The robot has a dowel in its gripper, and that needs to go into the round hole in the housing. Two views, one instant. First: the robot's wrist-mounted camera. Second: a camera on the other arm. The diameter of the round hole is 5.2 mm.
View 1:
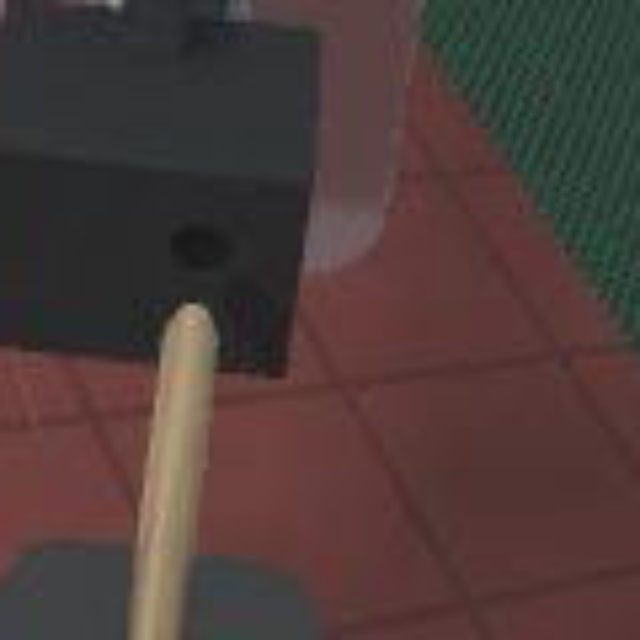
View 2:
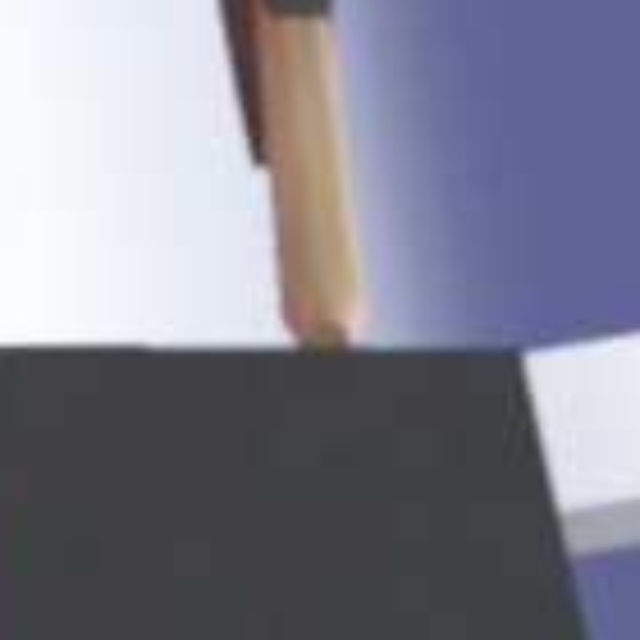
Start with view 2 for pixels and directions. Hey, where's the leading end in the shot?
(324,342)
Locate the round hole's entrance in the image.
(304,479)
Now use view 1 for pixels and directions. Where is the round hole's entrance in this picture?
(201,250)
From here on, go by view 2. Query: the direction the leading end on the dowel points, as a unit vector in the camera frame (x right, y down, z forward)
[0.01, 0.40, -0.92]
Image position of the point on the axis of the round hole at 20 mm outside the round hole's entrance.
(275,218)
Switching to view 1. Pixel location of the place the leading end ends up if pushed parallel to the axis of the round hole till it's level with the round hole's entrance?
(202,234)
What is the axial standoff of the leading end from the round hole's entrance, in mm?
10 mm
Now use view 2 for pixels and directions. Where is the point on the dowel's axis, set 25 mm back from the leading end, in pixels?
(295,65)
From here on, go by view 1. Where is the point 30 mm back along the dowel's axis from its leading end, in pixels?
(159,601)
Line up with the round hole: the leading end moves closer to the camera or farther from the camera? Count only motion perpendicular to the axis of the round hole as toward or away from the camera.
farther
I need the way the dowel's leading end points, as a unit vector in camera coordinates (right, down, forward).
[0.07, -0.56, 0.82]
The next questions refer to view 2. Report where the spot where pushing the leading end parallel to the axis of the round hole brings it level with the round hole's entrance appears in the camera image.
(342,479)
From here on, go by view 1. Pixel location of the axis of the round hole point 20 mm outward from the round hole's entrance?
(182,422)
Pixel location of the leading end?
(193,316)
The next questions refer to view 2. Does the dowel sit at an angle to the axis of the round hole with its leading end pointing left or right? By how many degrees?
left, 1°
